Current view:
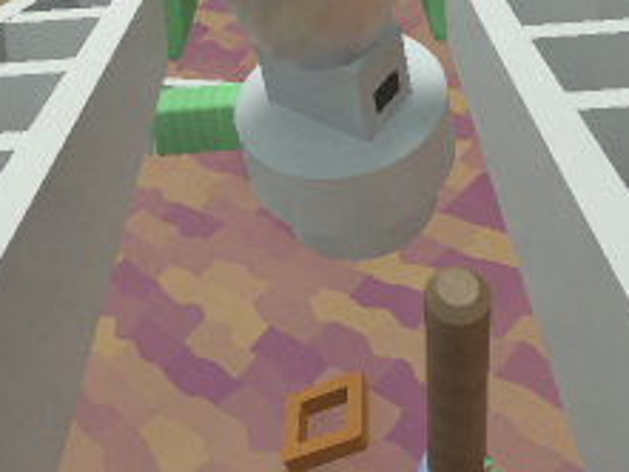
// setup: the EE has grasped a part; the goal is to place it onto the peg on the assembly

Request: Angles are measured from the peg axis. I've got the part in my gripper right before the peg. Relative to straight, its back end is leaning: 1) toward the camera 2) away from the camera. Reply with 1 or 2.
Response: 2

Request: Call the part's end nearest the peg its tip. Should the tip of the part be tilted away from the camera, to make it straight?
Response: Yes

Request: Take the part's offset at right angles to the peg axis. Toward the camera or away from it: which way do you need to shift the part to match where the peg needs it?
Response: Away

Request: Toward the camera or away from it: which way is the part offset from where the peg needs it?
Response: Toward

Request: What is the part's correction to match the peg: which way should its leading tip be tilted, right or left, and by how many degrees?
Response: Left, 7 degrees

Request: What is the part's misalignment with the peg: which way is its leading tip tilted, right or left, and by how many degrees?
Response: Right, 7 degrees

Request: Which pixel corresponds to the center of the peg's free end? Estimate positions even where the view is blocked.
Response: (457, 287)

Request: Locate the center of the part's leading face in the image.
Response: (361, 200)

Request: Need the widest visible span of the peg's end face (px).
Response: 42 px

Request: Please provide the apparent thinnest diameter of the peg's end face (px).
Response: 37 px

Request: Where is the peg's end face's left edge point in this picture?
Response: (436, 287)

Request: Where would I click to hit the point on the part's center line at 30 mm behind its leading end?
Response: (326, 33)

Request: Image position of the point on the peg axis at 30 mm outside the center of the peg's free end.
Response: (458, 158)

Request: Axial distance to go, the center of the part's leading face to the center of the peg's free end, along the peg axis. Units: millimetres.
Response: 26.1 mm

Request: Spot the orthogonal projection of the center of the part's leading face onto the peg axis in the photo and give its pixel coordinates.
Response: (458, 176)
